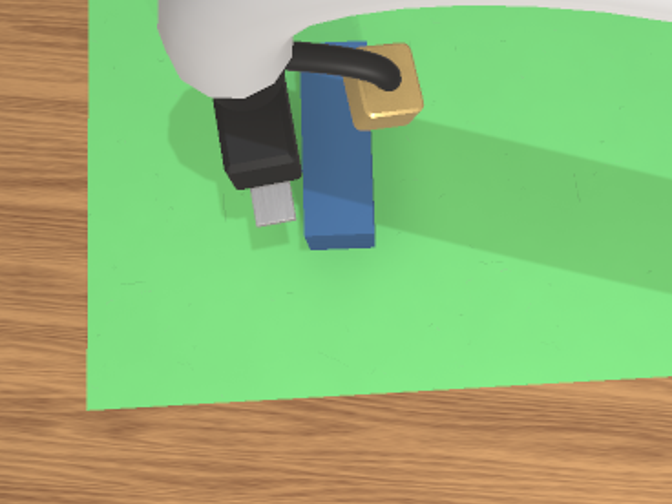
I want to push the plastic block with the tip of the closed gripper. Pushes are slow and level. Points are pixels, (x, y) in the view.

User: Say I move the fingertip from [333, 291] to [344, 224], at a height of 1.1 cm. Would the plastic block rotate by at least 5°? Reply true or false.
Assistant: false
